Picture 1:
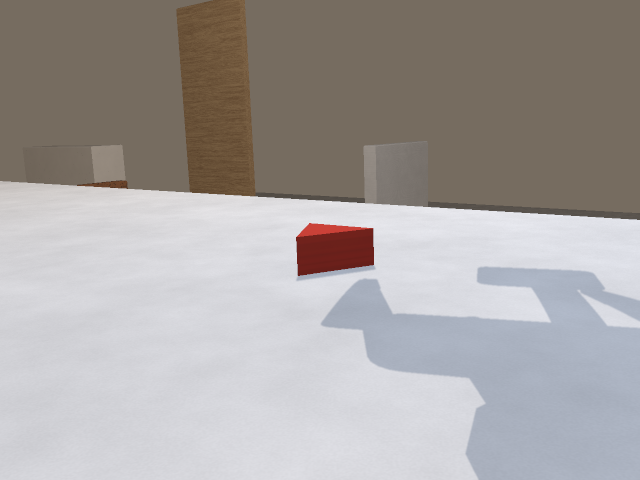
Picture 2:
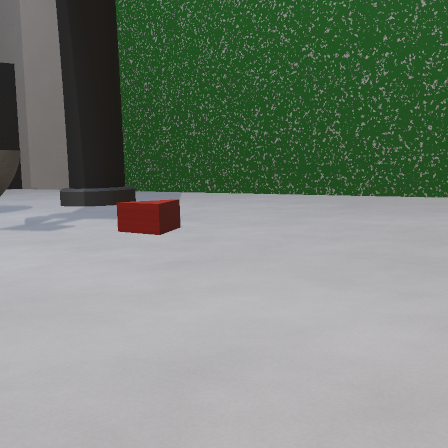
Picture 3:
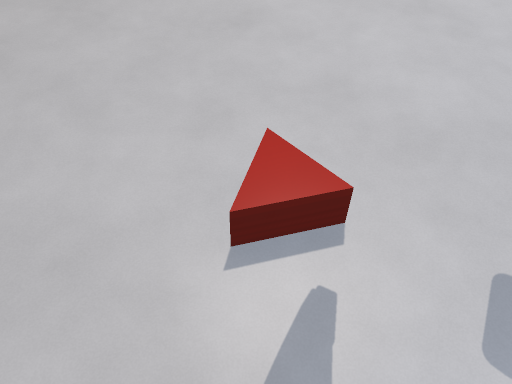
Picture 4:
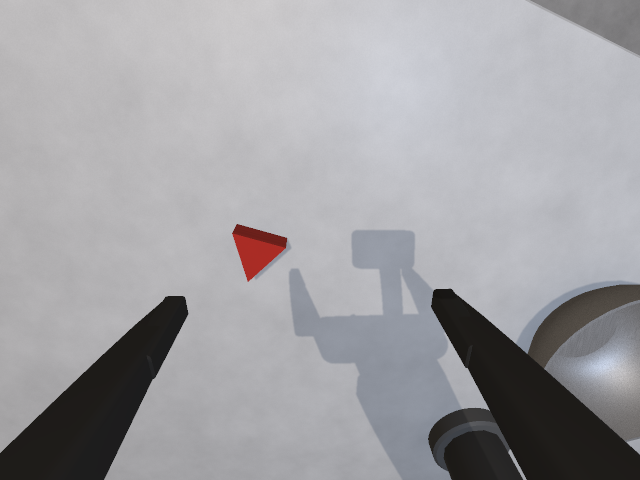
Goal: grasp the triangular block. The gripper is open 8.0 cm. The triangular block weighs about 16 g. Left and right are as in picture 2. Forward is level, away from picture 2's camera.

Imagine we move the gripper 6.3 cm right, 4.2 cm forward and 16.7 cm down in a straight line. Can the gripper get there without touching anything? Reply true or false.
true
